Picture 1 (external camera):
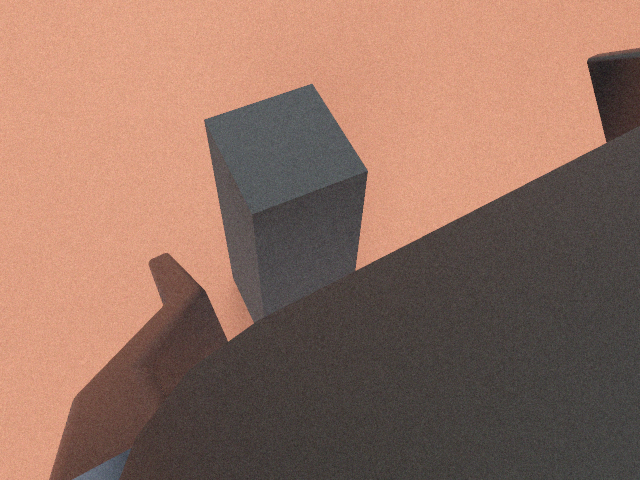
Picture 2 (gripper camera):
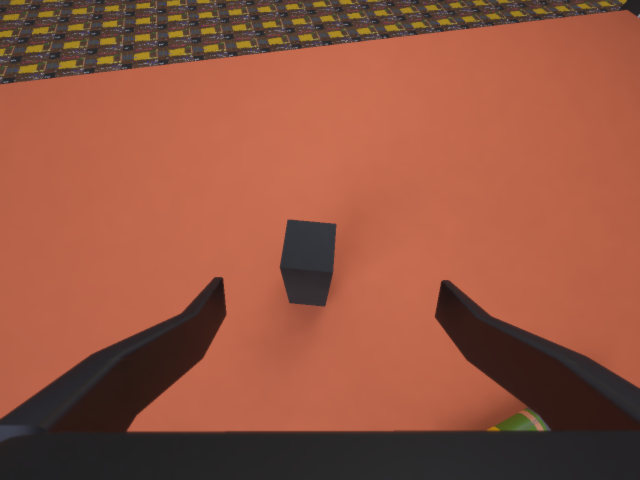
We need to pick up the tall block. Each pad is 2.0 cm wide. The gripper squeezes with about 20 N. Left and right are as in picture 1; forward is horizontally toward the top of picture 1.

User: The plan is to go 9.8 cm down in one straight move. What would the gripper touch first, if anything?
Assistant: The table
